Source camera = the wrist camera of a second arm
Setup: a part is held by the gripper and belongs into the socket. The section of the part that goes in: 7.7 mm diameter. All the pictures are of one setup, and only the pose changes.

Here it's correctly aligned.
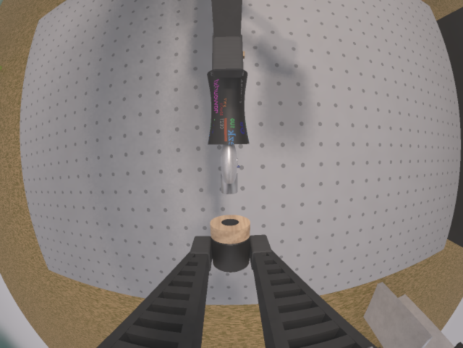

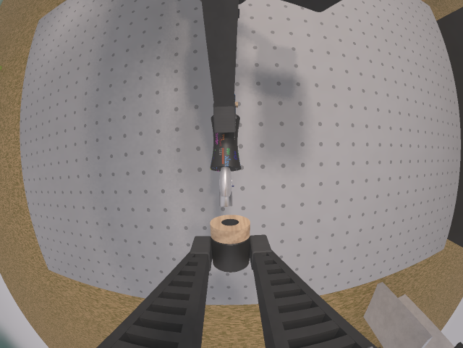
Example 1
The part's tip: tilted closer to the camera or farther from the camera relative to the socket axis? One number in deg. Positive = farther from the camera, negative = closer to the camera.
-19
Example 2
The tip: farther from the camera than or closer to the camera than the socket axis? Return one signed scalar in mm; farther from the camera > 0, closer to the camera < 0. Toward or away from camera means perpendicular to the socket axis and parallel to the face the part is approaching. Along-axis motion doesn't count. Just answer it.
19.9
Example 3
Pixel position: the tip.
[225, 206]
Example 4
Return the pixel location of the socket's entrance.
[230, 222]
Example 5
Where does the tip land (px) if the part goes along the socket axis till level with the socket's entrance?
[225, 208]
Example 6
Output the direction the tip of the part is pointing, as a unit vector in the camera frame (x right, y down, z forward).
[0.01, 0.99, -0.16]

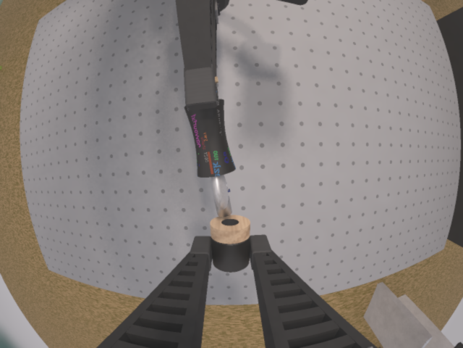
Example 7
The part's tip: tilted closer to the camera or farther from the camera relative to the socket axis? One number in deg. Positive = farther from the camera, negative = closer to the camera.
4
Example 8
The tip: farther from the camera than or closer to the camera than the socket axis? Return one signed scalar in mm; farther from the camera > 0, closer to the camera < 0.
5.3
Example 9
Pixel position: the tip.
[224, 213]
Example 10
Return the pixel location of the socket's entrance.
[230, 222]
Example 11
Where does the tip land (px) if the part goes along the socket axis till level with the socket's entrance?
[224, 218]
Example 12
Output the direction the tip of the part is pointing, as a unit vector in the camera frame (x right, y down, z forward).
[0.17, 0.96, 0.23]

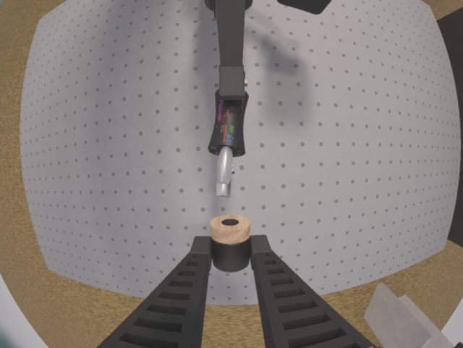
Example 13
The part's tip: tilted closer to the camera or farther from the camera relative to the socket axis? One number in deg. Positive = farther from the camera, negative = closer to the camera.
-21
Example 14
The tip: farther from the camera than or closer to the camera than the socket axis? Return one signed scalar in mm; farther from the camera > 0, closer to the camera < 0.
-0.1
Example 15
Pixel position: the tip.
[222, 196]
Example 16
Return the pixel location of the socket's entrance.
[230, 222]
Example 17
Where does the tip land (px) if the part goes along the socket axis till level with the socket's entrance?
[223, 222]
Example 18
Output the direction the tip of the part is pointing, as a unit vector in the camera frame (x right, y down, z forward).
[-0.08, 0.98, -0.20]

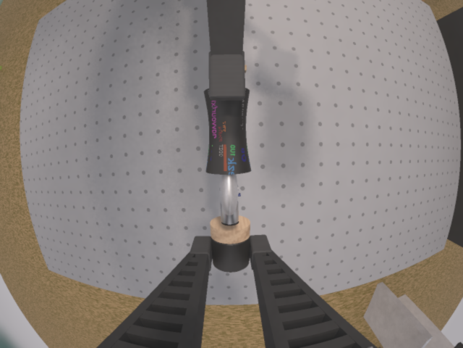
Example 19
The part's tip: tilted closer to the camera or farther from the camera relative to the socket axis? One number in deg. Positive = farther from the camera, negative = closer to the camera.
0
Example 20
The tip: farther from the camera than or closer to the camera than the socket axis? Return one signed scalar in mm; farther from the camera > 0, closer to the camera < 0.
-8.7
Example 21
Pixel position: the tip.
[229, 220]
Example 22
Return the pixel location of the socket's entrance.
[230, 222]
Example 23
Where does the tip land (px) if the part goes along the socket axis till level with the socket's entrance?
[230, 229]
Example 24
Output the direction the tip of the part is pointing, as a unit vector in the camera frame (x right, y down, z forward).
[0.02, 0.99, 0.16]

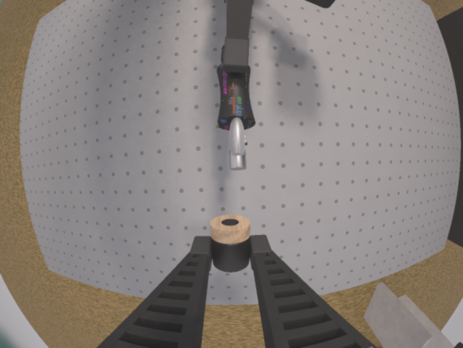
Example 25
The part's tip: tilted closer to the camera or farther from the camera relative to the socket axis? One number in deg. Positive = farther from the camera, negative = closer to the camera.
-18
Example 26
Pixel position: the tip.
[238, 169]
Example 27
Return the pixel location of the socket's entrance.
[230, 222]
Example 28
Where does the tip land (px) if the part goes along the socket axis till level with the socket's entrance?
[238, 222]
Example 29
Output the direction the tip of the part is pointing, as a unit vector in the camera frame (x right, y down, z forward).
[0.03, 0.99, -0.15]

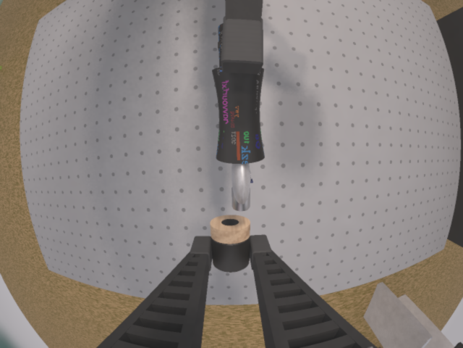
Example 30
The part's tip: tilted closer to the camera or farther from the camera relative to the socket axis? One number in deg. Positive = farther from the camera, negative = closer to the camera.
11
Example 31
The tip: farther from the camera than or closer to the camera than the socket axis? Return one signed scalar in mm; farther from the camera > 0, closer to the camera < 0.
-8.9
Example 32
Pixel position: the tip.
[241, 206]
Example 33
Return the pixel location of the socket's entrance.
[230, 222]
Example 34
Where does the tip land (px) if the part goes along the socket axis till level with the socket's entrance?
[241, 230]
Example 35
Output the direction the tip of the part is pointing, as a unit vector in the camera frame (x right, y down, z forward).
[0.03, 0.94, 0.35]

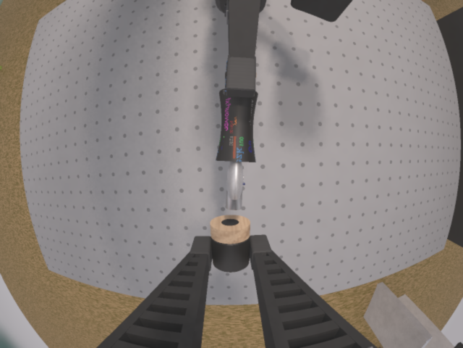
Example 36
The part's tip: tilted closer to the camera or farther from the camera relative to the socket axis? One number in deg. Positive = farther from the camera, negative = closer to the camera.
-6
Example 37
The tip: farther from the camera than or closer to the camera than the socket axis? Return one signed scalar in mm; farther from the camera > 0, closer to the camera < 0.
-0.1
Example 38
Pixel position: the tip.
[233, 208]
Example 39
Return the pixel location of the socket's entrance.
[230, 222]
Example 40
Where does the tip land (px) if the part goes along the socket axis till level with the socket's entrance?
[233, 222]
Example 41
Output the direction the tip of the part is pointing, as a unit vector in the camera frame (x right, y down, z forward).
[-0.04, 1.00, 0.07]
